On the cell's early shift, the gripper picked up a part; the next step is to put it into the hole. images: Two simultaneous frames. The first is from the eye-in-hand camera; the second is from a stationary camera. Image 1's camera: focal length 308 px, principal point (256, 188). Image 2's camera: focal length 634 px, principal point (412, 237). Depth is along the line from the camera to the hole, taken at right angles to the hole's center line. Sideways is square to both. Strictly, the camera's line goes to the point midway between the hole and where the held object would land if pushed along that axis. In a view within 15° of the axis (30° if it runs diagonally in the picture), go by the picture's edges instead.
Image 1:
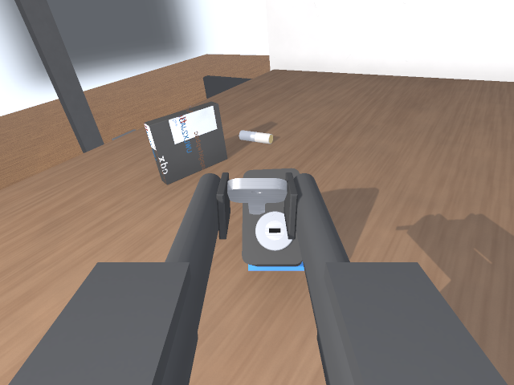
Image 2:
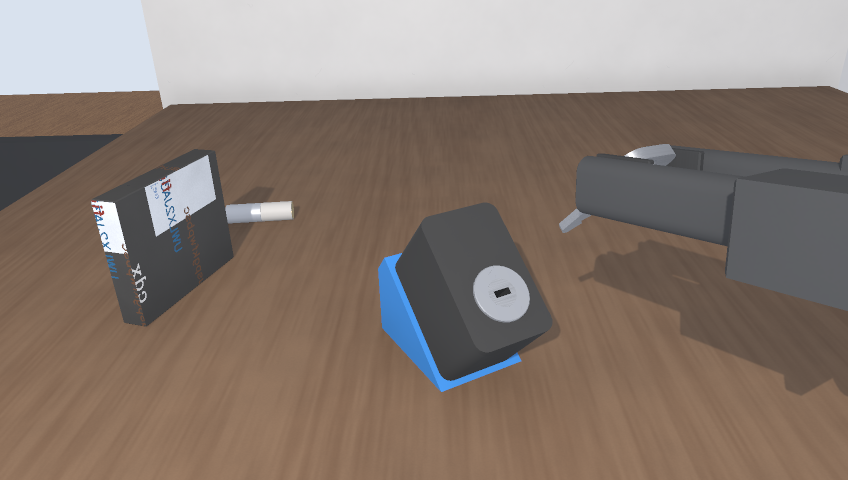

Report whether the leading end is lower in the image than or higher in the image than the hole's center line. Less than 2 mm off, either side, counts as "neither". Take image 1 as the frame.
neither

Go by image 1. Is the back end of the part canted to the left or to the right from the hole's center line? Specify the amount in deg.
7° right

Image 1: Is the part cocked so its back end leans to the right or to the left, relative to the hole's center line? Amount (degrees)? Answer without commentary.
7° right

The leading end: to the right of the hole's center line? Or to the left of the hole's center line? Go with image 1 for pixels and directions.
Left

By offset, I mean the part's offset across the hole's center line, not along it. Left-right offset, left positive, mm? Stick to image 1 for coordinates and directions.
4 mm
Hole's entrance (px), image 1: (274, 230)
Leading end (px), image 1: (257, 211)
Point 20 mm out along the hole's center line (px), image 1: (272, 225)
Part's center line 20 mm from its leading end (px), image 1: (257, 202)
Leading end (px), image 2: (563, 229)
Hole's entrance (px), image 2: (502, 292)
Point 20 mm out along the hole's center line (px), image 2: (522, 274)
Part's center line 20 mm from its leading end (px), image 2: (598, 199)
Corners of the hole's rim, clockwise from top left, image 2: (493, 291), (508, 286), (511, 293), (496, 298)
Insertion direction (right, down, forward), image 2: [-0.28, 0.45, 0.85]
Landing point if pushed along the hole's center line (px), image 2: (495, 294)
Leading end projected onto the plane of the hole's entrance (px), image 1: (268, 230)
